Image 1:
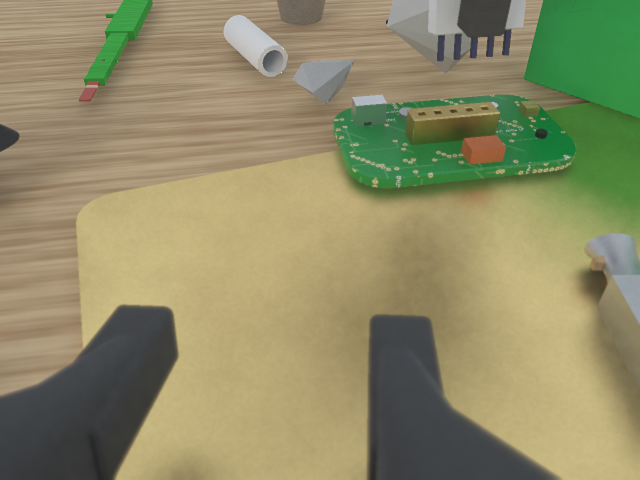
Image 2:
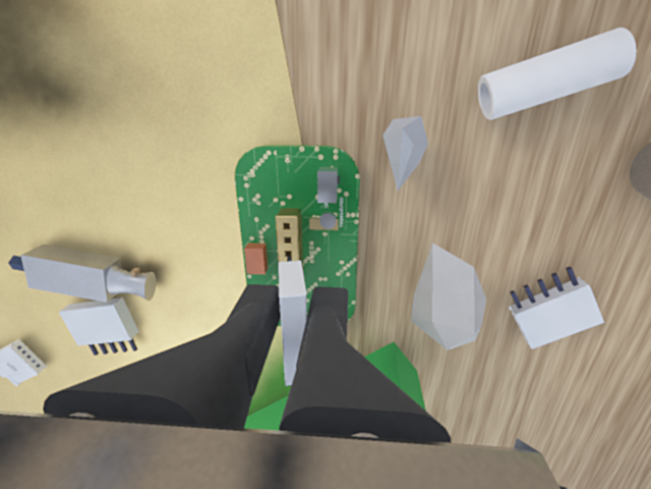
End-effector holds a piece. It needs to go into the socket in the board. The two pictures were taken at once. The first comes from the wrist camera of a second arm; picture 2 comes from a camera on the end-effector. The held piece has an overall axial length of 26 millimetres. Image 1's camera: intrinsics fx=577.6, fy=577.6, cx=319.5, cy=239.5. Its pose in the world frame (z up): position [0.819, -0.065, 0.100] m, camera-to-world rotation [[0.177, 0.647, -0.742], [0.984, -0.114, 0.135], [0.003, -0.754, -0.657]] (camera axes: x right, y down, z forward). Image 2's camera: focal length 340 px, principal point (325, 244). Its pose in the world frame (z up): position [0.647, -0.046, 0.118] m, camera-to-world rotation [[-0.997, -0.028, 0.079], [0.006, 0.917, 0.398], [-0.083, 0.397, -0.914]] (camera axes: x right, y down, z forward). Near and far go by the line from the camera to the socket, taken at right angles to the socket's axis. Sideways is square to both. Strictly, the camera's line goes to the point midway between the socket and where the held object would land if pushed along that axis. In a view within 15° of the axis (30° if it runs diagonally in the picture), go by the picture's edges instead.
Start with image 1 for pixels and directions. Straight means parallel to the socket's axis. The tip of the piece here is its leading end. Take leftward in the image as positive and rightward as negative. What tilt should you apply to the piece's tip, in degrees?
6°
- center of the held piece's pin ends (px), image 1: (473, 57)
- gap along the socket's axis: 15.0 mm
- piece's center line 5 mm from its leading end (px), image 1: (474, 40)
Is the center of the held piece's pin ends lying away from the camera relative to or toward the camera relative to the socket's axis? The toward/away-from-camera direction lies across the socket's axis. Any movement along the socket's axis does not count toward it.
away
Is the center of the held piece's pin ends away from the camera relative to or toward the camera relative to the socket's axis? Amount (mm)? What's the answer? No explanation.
away, 5.1 mm
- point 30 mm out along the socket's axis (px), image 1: (471, 11)
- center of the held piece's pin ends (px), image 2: (290, 288)
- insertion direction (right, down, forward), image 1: [0.00, 0.75, 0.66]
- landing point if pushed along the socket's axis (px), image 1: (464, 103)
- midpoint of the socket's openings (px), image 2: (288, 254)
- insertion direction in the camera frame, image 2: [0.08, -0.40, 0.91]
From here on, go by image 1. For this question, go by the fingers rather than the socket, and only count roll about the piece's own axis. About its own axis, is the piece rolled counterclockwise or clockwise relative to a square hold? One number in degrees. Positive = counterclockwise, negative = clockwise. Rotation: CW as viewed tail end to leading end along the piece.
0
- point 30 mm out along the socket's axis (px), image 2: (267, 302)
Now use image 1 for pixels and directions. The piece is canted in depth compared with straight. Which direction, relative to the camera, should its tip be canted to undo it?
Away from the camera
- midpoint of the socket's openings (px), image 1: (454, 110)
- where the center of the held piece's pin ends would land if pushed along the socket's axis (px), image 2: (298, 266)
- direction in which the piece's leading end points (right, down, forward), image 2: [-0.13, -0.38, 0.91]
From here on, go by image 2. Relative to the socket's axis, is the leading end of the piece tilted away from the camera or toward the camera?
away
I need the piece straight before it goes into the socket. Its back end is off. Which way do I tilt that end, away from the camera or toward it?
Away from the camera.
